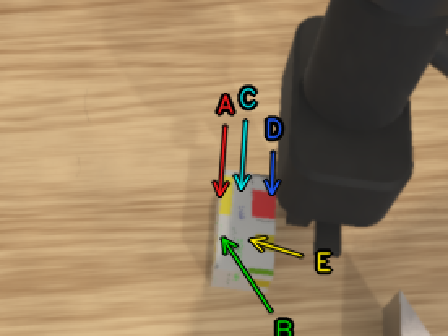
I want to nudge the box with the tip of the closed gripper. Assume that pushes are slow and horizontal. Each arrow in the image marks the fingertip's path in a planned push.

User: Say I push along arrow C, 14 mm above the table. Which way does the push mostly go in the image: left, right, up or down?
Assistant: down

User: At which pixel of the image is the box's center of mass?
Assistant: [243, 230]

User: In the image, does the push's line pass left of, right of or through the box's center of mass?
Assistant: Through it

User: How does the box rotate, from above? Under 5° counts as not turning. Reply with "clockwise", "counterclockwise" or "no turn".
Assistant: no turn
